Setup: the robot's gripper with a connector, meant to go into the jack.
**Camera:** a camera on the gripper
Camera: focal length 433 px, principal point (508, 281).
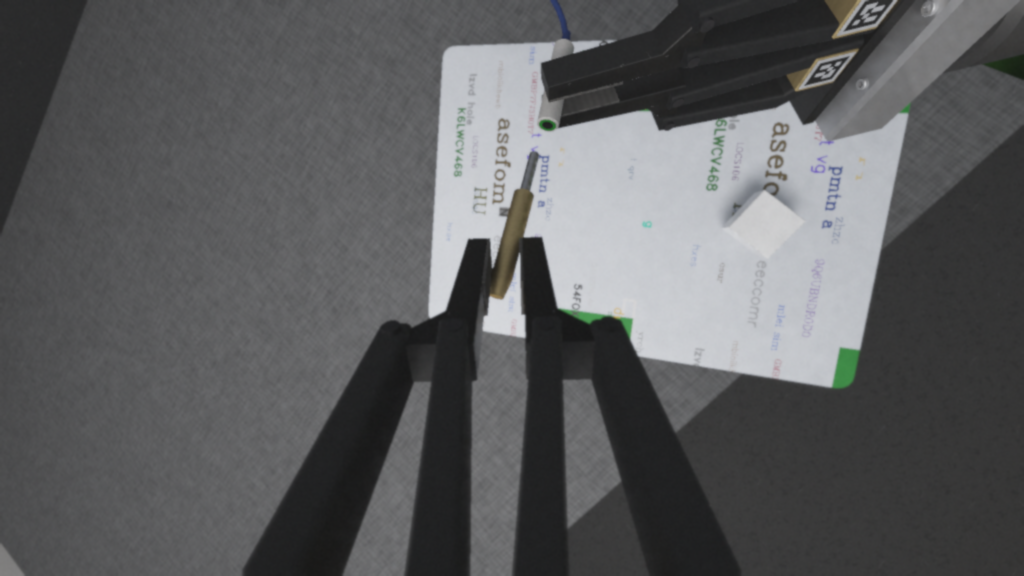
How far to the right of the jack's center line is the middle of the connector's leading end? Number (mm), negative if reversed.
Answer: -2.5
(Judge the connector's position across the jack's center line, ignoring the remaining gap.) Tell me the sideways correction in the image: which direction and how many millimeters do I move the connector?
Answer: Right, 2.5 mm
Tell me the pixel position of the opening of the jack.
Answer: (547, 125)
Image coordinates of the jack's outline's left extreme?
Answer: (541, 124)
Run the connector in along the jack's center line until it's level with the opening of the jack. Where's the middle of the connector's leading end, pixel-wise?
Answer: (540, 126)
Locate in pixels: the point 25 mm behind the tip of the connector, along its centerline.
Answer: (519, 210)
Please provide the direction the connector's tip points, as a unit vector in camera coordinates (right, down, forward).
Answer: [0.24, -0.92, 0.30]
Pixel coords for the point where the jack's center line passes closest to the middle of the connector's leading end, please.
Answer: (541, 152)
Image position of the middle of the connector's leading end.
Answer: (534, 153)
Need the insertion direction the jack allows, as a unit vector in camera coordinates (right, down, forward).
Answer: [0.20, -0.93, 0.30]
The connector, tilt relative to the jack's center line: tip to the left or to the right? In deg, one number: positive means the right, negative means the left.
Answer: 2
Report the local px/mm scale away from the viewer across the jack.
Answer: 1.7
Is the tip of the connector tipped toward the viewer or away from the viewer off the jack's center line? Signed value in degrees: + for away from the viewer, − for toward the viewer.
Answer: 0
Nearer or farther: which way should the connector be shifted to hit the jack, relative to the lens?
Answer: Nearer
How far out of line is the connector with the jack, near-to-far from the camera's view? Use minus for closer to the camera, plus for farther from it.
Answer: +1.3 mm
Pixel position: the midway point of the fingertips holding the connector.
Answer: (505, 253)
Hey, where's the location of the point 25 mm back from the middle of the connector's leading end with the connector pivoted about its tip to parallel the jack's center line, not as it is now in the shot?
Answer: (522, 211)
